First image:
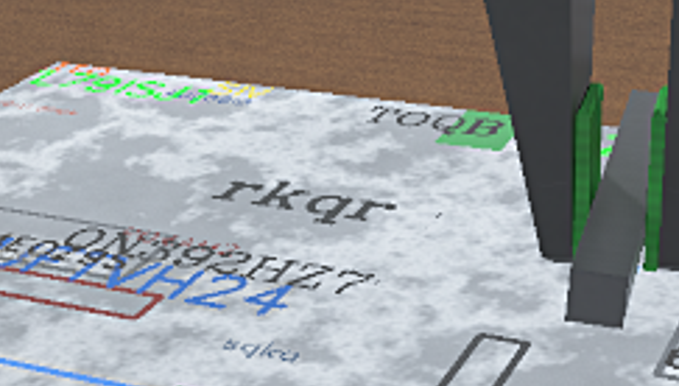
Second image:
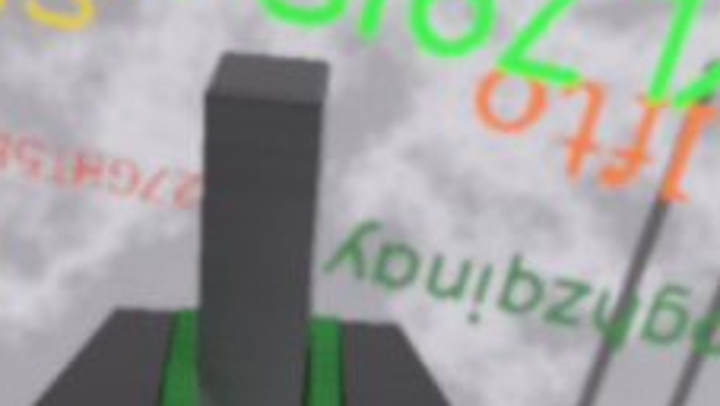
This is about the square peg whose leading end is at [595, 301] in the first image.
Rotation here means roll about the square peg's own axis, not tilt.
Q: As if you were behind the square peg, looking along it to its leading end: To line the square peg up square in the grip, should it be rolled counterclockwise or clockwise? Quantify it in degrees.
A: Clockwise, 4.6°
